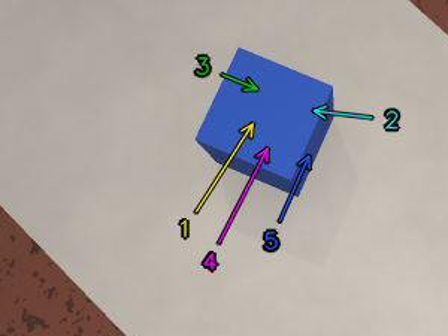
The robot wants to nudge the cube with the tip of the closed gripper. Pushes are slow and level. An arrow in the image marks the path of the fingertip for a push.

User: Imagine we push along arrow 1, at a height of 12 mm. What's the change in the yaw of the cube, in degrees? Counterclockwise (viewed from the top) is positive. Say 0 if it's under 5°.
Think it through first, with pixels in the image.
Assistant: The push goes from [196, 212] to [252, 124].
In the image, it goes mostly up.
The center of mass is at [270, 127]. Projected to the push's height, it's at [273, 135].
The push's line passes left of the center of mass.
Pushing up, left of the center of mass, turns it clockwise.
Answer: -39
